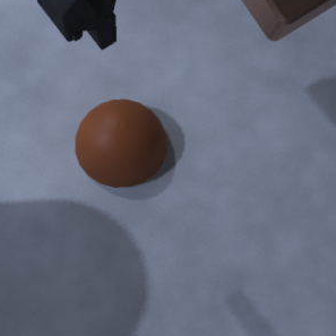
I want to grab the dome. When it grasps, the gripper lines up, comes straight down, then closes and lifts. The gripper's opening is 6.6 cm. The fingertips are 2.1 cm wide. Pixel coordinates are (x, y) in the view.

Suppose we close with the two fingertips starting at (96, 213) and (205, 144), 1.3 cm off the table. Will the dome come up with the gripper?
No
